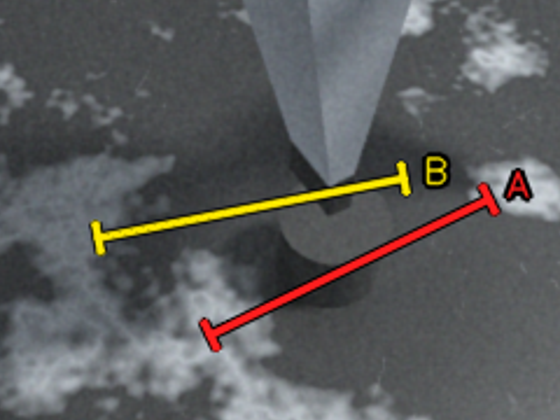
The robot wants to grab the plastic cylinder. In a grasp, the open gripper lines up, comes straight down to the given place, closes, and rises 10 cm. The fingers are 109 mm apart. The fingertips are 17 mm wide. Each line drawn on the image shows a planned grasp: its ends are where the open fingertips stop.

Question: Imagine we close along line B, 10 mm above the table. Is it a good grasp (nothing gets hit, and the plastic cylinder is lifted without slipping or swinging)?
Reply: No
